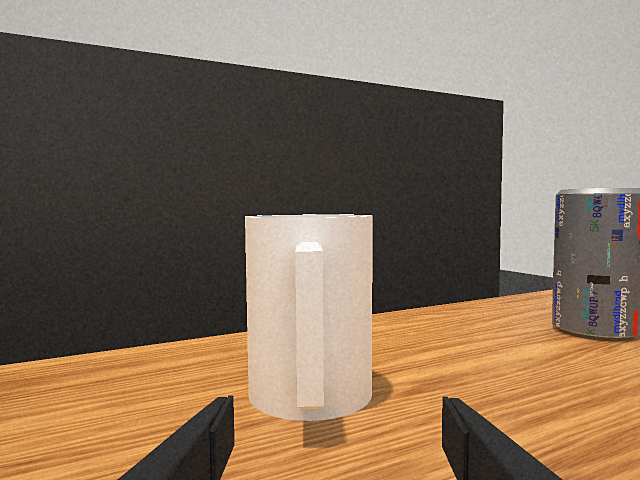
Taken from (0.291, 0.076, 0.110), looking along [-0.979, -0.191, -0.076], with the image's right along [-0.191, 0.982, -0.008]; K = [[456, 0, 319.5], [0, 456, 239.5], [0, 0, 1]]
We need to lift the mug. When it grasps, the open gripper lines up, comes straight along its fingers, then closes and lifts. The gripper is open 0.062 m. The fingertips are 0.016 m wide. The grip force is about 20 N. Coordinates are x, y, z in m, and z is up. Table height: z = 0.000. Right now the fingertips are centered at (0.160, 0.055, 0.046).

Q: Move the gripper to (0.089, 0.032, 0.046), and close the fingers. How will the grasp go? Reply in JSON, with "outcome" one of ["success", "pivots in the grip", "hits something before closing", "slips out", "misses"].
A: {"outcome": "success"}

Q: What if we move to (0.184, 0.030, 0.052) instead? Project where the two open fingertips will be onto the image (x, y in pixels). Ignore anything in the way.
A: (109, 432) and (348, 434)

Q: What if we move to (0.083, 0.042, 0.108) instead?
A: (267, 211) and (402, 210)
